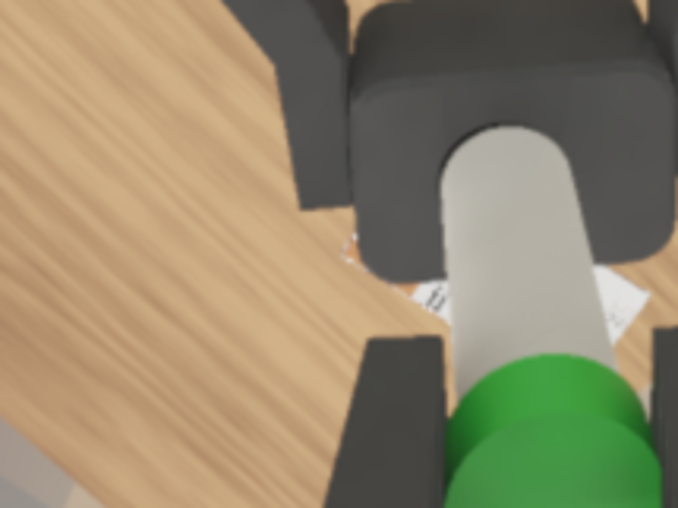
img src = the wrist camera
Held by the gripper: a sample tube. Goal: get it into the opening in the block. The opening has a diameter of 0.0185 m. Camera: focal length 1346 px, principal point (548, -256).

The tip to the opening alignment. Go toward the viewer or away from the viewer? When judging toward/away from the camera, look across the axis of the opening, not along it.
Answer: away
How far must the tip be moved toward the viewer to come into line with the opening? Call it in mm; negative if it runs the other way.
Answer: -5.1
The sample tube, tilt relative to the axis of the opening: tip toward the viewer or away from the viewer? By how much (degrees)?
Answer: 0°
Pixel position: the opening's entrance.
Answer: (502, 182)
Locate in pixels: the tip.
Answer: (506, 182)
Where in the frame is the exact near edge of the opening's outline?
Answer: (493, 123)
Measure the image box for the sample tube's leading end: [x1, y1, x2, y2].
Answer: [448, 129, 563, 234]
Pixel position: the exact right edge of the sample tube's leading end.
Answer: (563, 172)
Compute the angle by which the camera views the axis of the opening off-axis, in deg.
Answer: 31
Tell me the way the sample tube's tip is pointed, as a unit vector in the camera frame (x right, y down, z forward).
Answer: [-0.11, -0.22, 0.97]
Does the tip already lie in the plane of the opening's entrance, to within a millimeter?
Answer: no
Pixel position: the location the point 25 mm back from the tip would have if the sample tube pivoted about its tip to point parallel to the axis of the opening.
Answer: (524, 297)
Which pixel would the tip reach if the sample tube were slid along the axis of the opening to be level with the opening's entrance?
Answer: (501, 149)
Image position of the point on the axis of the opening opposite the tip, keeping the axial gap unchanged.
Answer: (507, 216)
